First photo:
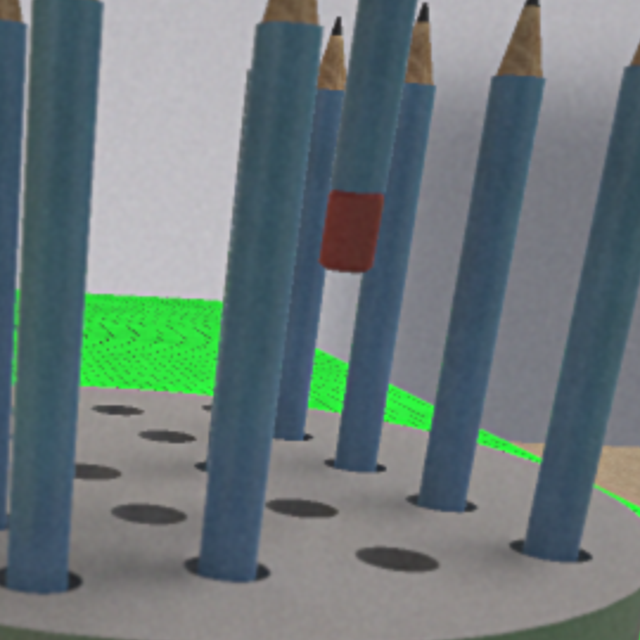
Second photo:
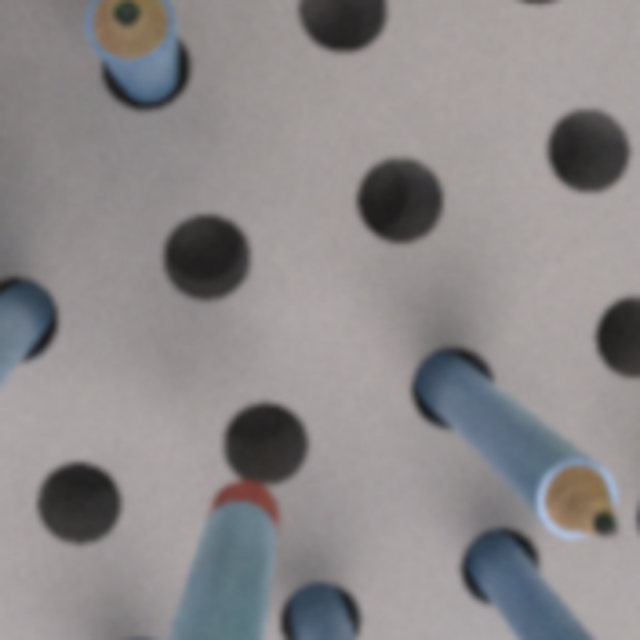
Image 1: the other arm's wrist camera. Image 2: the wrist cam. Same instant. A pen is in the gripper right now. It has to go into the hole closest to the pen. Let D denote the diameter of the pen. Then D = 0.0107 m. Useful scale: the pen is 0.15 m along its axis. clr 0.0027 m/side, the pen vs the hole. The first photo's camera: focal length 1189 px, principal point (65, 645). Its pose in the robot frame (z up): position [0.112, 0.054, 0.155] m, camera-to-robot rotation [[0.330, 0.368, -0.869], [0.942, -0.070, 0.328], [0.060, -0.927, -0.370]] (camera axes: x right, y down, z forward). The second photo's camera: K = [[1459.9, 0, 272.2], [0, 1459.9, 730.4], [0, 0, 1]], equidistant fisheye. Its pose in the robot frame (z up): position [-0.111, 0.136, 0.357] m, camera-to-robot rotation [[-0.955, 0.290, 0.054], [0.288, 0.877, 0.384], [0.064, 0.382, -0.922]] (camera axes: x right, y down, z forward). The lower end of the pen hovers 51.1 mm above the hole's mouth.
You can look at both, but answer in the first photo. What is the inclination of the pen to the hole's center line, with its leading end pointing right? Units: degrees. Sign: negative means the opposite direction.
-1
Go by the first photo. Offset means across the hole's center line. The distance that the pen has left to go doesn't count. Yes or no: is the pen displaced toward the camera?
Yes
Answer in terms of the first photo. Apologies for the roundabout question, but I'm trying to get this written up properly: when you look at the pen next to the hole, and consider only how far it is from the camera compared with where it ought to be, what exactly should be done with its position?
Move it farther from the camera
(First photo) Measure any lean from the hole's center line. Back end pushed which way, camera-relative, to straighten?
Away from the camera.
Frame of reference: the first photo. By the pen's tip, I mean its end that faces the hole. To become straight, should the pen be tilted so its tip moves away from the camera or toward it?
It should be tilted so its tip moves toward the camera.
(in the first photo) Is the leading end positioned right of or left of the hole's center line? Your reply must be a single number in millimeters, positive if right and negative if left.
+2
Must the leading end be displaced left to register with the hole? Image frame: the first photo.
Yes
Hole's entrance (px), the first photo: (301, 508)
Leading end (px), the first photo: (344, 269)
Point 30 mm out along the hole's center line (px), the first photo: (320, 370)
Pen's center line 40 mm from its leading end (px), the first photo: (380, 46)
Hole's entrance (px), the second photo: (265, 444)
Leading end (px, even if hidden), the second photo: (245, 512)
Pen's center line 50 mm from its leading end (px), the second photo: (223, 609)
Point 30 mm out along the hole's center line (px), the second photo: (276, 479)
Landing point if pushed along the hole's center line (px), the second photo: (232, 447)
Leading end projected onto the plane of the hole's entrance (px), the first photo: (310, 516)
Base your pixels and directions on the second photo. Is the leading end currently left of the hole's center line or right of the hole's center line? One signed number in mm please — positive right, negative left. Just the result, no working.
-6
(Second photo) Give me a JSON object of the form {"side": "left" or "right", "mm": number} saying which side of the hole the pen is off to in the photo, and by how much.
{"side": "left", "mm": 6}
